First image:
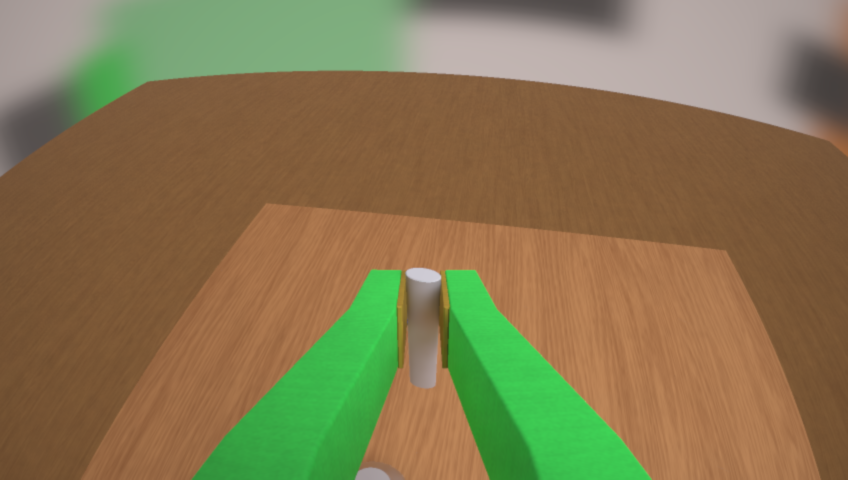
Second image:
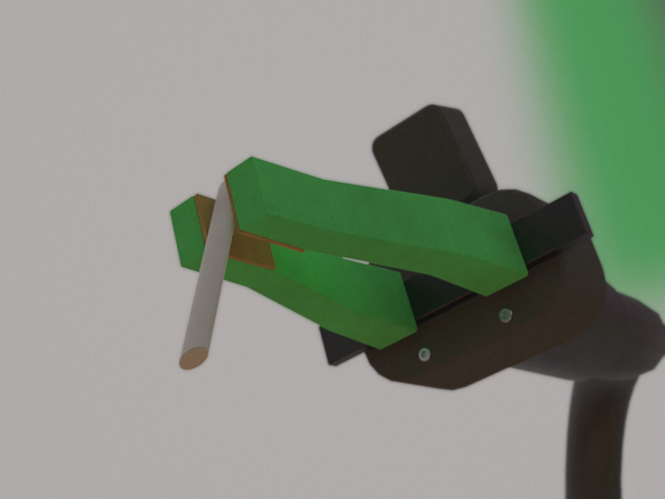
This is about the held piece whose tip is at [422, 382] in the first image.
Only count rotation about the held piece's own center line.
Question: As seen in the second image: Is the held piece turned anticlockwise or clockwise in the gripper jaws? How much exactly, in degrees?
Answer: anticlockwise, 12.2°
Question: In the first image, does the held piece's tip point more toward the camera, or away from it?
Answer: away
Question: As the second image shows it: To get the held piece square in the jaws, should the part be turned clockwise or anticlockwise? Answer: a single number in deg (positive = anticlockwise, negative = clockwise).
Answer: -12.2
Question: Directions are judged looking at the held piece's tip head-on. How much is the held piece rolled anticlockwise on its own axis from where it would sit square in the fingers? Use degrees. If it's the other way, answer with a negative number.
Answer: +12.2
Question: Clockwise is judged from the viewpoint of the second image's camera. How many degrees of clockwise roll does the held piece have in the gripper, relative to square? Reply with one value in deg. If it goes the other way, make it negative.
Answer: -12.2
